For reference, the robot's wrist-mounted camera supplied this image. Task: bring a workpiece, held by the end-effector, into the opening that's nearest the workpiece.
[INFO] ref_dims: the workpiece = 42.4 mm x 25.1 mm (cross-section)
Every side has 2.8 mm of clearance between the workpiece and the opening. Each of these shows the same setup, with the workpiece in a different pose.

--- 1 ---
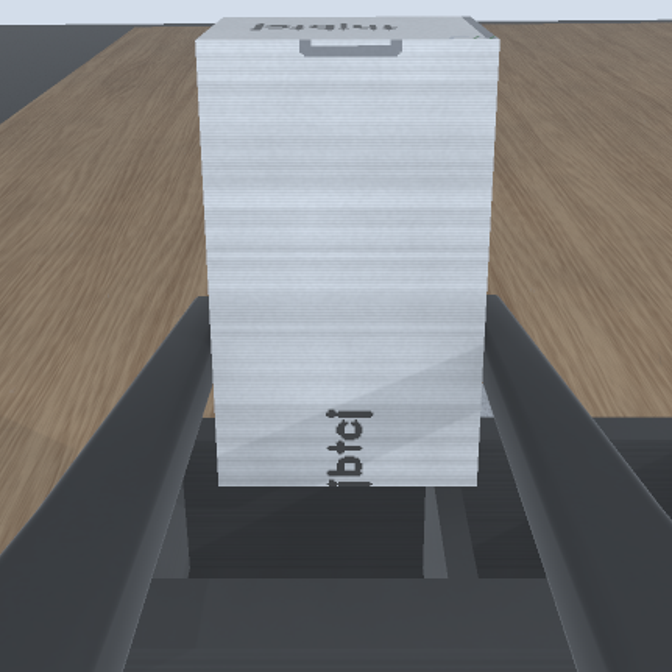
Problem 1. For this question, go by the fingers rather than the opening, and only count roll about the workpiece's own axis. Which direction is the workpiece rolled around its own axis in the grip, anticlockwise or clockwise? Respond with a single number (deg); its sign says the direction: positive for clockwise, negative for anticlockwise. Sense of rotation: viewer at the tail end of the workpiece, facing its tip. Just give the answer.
0

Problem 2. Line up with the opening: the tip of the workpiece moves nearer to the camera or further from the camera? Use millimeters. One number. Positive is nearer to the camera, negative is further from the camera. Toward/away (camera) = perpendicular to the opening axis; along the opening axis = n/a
7

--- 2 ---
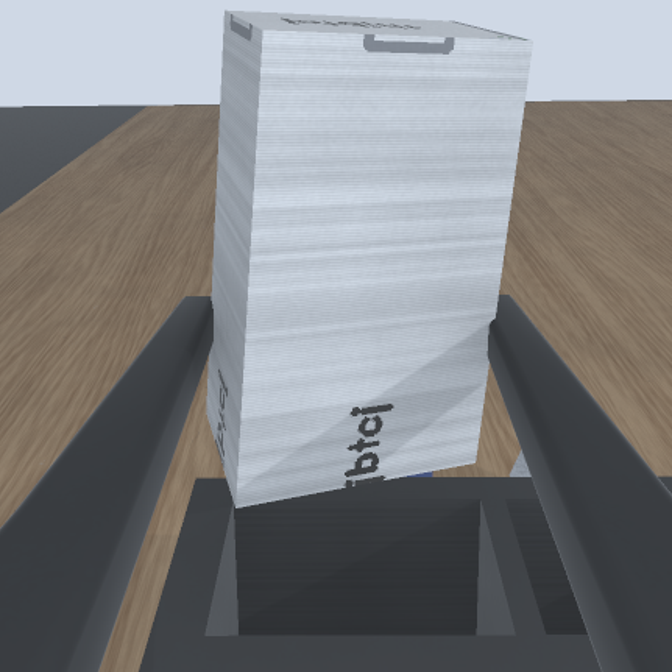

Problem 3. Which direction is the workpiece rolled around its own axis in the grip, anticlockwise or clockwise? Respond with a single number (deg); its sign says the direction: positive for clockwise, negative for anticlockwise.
-20

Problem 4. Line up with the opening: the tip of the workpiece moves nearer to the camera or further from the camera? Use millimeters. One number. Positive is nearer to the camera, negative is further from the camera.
7

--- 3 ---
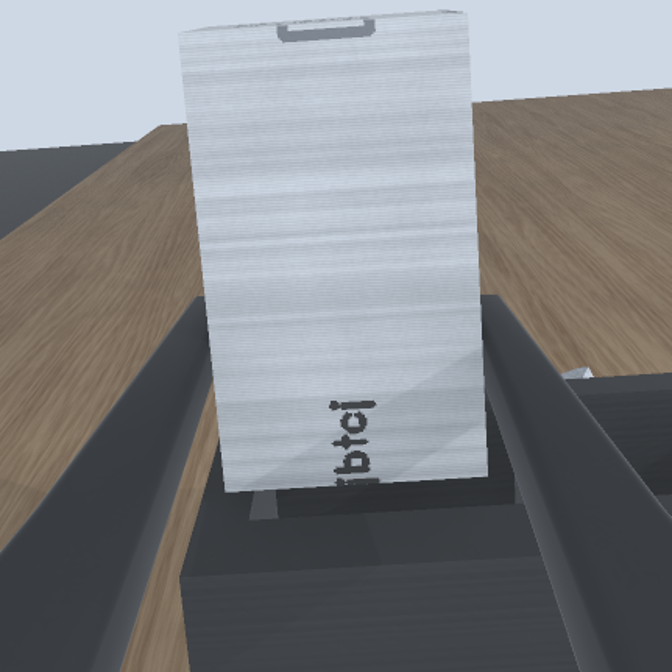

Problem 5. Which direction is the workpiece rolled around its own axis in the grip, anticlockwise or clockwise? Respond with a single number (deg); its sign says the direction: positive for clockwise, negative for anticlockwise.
0

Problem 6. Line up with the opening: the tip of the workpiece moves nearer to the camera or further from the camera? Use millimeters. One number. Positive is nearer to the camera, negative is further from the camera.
0

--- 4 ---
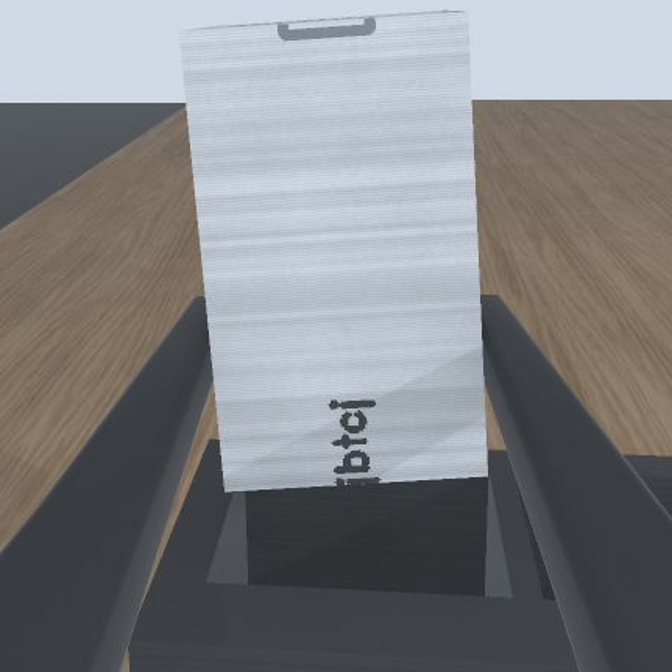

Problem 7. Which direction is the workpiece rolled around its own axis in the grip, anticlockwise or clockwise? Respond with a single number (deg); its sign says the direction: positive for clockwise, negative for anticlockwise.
0

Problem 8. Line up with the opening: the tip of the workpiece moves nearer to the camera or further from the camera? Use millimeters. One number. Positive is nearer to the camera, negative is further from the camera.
3

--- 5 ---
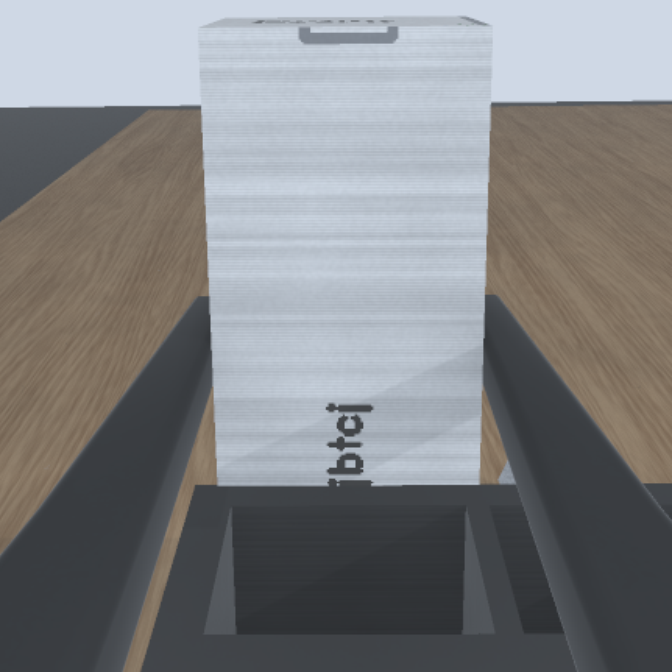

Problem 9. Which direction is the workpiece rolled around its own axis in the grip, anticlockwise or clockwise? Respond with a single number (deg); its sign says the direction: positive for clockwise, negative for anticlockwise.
0

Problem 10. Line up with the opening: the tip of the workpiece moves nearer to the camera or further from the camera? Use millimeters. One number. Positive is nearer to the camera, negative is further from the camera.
0
